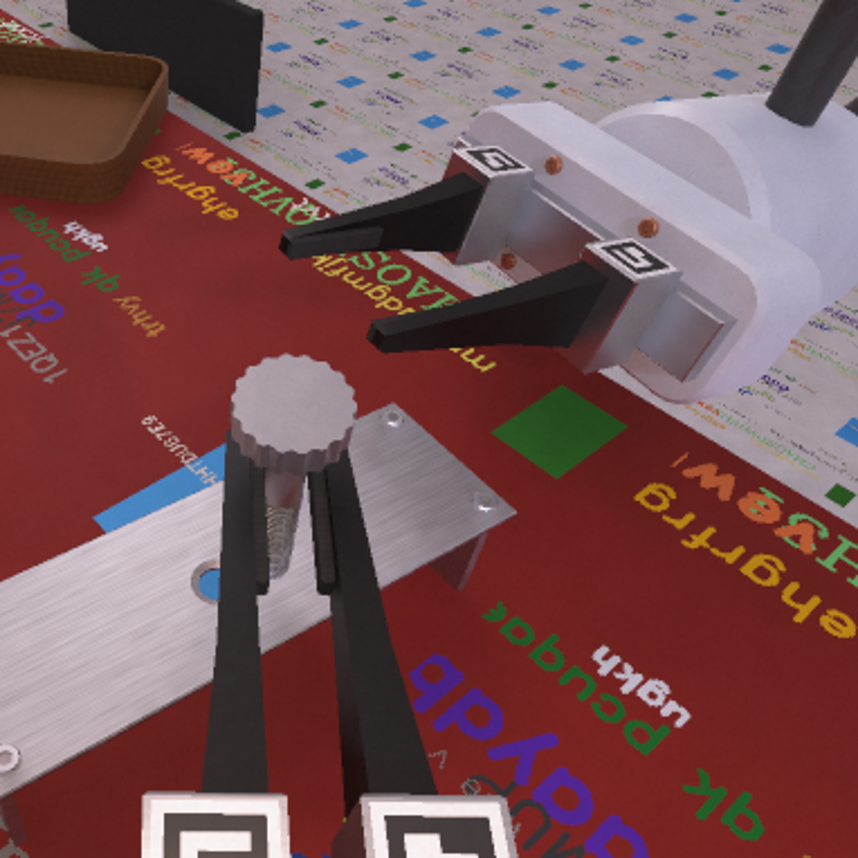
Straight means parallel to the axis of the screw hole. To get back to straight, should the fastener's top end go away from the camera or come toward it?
Away

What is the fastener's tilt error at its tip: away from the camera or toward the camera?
The tip is off by 9° away from the camera.

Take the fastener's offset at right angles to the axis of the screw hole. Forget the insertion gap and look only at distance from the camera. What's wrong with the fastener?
Too close to the camera.

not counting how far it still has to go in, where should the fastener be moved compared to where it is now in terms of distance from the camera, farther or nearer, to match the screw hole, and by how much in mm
farther, 1.7 mm

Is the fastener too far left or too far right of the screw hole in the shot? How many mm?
Right, 10.3 mm
